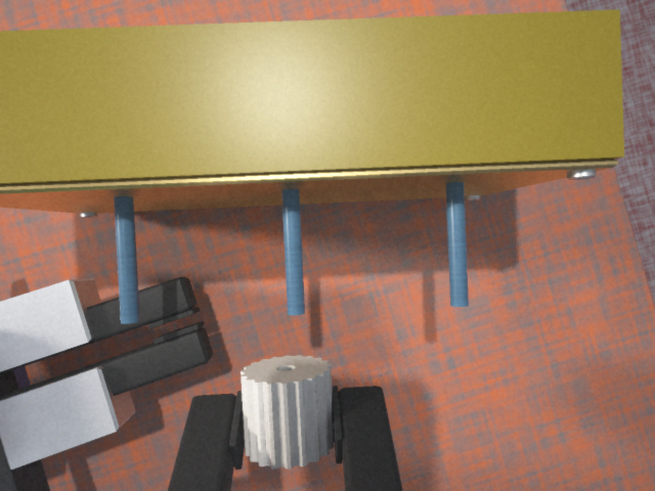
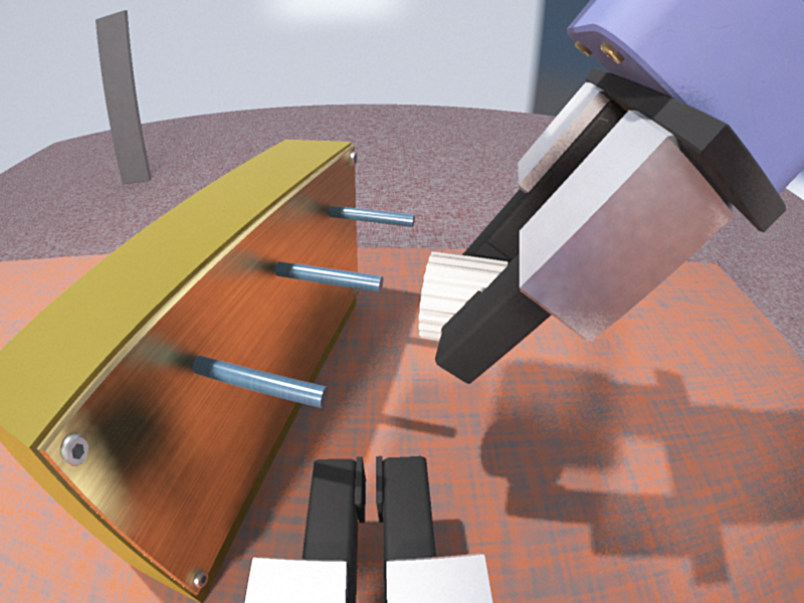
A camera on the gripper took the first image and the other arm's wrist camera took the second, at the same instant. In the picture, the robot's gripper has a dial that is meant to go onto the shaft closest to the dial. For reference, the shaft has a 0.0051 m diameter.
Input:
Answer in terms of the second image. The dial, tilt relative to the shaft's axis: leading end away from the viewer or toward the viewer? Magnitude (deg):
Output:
0°
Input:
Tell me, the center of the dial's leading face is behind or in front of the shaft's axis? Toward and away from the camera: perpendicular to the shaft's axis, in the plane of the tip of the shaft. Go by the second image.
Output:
In front
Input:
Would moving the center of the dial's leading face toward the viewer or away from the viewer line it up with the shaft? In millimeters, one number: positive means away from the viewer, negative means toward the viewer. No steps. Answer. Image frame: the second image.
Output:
4
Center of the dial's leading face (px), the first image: (286, 368)
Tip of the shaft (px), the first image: (296, 313)
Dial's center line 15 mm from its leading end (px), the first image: (288, 420)
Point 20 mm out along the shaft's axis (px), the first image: (299, 382)
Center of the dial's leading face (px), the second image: (427, 294)
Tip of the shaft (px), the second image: (381, 284)
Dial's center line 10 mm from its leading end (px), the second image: (461, 299)
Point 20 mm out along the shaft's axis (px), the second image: (444, 294)
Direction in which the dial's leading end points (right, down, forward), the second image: [-0.97, -0.14, 0.17]
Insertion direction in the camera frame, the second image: [-0.97, -0.16, 0.16]
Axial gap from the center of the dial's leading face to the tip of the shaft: 15 mm
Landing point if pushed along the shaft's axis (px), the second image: (377, 286)
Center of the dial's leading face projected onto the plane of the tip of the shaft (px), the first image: (283, 315)
